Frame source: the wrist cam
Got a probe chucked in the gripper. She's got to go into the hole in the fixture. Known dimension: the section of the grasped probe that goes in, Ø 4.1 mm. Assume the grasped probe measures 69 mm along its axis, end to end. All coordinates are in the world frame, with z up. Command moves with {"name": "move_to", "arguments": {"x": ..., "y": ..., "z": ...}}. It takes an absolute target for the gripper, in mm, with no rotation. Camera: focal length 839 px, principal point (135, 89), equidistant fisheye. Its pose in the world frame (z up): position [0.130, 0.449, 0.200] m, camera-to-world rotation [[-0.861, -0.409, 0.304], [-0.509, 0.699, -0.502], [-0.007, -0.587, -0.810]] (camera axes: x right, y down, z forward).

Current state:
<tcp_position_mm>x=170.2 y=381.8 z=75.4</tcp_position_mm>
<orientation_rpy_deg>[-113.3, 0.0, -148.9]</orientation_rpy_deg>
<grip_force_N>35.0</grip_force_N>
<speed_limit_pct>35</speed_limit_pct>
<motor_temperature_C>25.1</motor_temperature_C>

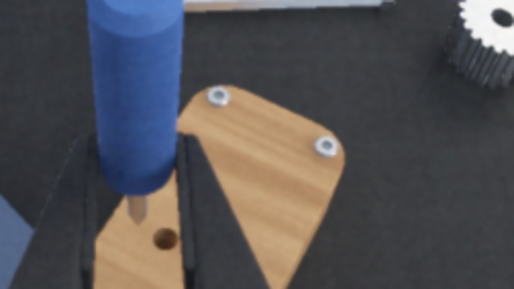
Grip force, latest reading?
35.0 N
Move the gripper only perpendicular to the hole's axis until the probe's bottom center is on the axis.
{"name": "move_to", "arguments": {"x": 165.3, "y": 379.0, "z": 75.4}}
